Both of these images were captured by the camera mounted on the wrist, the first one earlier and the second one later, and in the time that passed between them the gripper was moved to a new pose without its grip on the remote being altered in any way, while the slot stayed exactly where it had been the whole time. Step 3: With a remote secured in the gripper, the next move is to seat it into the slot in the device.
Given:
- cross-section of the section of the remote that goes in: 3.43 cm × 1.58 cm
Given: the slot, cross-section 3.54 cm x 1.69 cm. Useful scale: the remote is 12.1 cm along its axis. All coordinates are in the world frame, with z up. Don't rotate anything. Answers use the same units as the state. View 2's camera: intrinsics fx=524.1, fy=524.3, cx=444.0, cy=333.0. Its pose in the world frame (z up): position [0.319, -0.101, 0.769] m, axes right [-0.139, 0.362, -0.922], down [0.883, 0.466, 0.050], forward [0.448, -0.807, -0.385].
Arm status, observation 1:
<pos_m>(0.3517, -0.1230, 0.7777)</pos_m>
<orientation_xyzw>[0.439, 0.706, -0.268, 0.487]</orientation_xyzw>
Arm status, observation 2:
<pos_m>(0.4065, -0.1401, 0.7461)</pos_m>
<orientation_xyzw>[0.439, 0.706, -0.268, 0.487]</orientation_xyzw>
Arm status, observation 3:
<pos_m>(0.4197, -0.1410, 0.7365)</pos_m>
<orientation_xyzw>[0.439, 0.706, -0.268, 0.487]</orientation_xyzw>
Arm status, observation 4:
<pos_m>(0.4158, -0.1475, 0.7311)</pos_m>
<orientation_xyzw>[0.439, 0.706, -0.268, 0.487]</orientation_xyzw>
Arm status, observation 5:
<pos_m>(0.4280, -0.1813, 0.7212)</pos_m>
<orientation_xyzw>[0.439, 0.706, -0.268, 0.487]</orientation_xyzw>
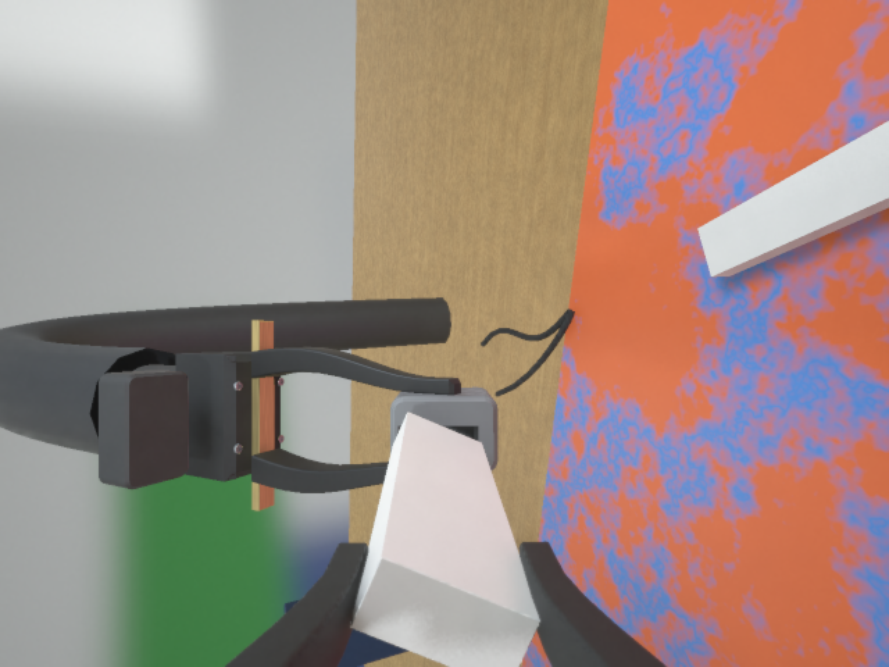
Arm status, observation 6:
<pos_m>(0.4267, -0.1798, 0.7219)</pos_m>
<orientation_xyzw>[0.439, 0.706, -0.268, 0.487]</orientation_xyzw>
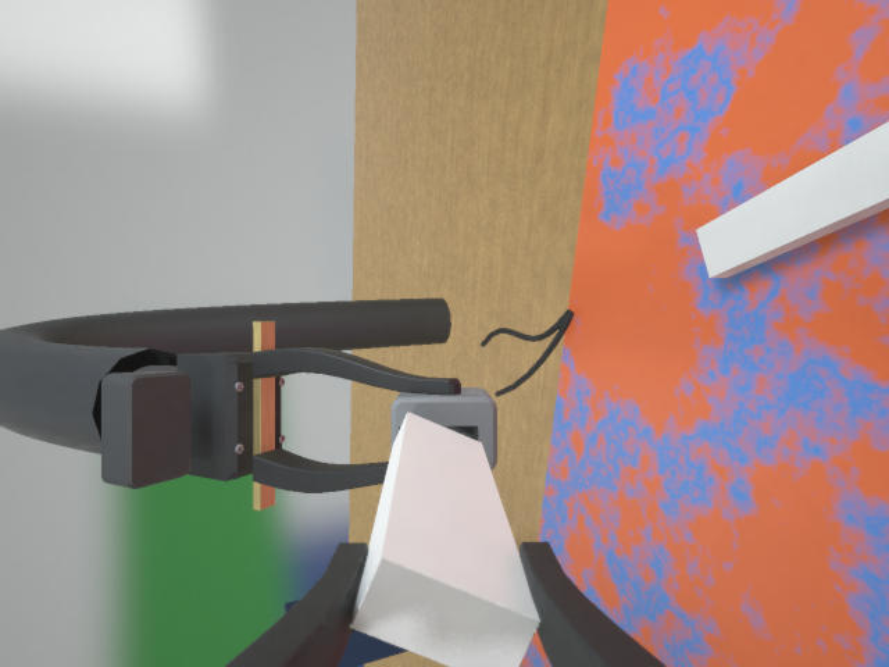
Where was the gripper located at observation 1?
(0.3517, -0.1230, 0.7777)

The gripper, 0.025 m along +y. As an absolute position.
(0.4267, -0.1548, 0.7219)
